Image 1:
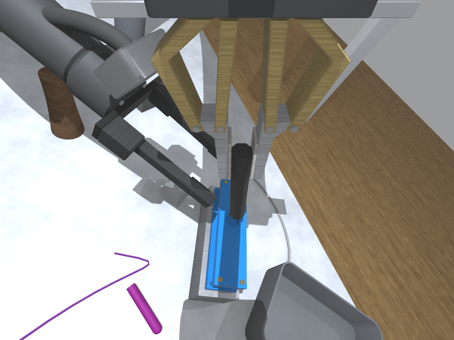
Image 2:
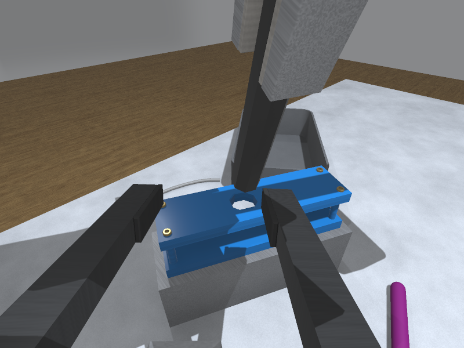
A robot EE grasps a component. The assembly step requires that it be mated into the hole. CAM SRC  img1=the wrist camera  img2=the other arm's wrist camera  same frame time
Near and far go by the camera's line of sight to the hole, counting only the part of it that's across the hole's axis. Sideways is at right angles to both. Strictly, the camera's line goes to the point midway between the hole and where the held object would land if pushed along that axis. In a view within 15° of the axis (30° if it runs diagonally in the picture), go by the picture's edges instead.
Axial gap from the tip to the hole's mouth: 19.0 mm
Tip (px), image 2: (245, 180)
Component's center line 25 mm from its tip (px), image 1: (237, 202)
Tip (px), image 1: (236, 212)
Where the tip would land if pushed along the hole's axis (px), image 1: (230, 219)
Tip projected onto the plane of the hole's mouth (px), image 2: (244, 203)
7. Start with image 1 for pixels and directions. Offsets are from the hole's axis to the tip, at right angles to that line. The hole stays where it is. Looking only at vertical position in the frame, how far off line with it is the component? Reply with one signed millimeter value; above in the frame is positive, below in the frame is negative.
+2.4 mm
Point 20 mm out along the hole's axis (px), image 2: (244, 176)
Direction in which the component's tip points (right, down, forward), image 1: [0.00, 0.61, 0.79]
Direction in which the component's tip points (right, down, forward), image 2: [-0.10, 0.55, 0.83]
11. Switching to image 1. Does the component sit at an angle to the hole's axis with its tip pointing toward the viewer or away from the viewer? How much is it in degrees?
13° away
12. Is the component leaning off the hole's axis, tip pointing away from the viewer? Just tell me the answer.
Yes
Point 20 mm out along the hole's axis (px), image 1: (239, 213)
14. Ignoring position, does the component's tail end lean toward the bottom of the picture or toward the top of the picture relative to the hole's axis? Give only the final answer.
Up
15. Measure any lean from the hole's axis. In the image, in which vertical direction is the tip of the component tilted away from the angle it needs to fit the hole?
Down
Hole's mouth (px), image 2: (243, 200)
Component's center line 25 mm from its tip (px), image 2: (252, 155)
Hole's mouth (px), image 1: (232, 219)
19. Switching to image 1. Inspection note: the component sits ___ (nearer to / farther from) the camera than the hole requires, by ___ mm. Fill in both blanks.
Nearer to, 1.3 mm
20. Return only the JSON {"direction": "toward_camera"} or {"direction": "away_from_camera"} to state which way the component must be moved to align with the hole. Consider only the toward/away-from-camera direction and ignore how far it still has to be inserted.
{"direction": "away_from_camera"}
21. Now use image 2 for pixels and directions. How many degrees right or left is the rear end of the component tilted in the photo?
7° right.
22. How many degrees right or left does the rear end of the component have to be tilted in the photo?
7° left.
